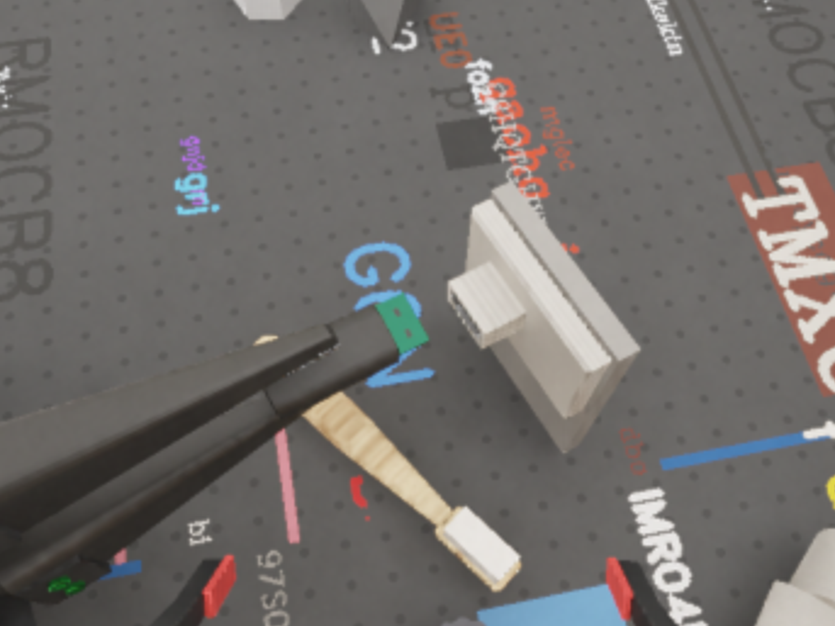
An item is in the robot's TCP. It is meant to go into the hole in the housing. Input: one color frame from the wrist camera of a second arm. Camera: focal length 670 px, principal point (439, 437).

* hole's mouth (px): (465, 315)
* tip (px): (415, 317)
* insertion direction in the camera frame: [0.86, -0.47, 0.20]
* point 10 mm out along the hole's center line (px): (432, 332)
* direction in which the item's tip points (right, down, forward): [0.85, -0.47, 0.25]
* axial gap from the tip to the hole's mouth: 11.6 mm
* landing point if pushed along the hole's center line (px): (453, 299)
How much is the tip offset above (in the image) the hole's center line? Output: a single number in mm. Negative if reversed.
5.3
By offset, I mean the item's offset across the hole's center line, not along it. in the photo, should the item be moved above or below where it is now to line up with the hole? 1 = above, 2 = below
2
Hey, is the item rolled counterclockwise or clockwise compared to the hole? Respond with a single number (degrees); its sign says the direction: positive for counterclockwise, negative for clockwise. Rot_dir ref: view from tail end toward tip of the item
-19
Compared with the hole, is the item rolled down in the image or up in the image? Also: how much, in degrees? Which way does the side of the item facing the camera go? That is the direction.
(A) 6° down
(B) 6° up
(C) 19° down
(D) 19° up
C
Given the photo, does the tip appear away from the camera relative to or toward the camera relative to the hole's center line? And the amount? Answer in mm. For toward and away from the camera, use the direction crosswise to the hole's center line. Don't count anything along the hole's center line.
away, 3.0 mm
